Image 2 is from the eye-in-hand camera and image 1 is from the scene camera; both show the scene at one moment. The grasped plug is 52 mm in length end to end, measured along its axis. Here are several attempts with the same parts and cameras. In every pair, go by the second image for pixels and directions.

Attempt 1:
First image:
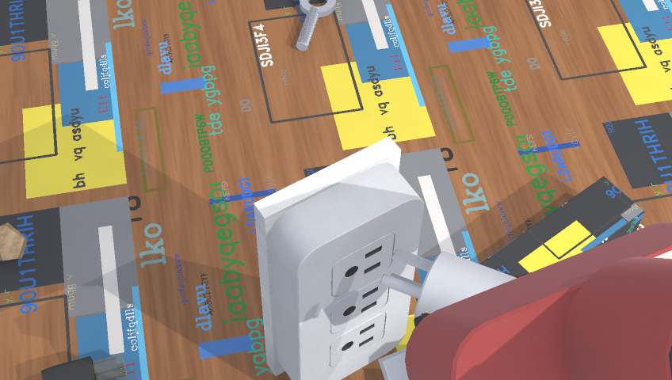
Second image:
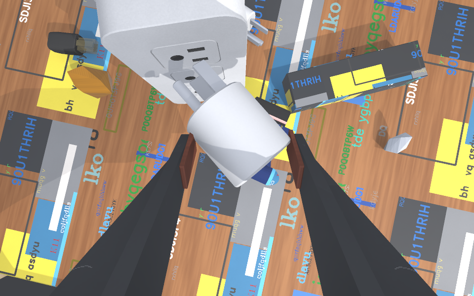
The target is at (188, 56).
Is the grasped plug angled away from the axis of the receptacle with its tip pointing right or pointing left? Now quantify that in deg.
Left, 32°
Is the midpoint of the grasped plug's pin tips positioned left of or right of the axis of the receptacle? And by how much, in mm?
Left, 2 mm
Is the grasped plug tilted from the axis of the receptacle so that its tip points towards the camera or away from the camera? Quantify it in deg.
Away, 8°
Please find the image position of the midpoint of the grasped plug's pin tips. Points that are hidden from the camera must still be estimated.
(186, 76)
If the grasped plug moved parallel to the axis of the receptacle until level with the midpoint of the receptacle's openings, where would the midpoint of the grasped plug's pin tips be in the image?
(182, 41)

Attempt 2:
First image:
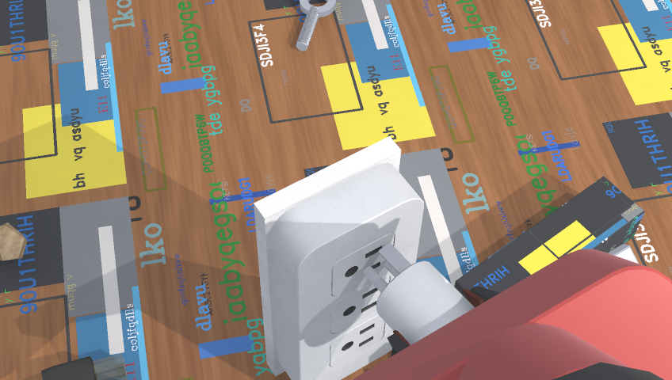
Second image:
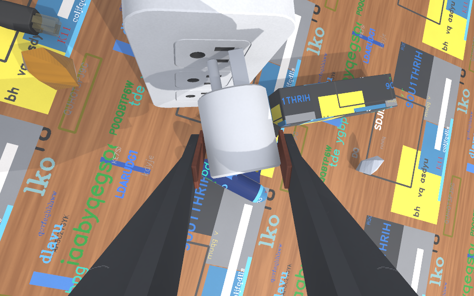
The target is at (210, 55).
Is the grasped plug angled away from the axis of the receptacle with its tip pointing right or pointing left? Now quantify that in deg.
Left, 5°
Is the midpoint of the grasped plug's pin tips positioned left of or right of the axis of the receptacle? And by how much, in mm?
Right, 6 mm
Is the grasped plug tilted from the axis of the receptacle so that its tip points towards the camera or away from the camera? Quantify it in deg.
Away, 2°
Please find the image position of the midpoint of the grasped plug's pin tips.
(224, 58)
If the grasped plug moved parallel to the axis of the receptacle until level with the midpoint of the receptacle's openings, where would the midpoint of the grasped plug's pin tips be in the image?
(224, 54)
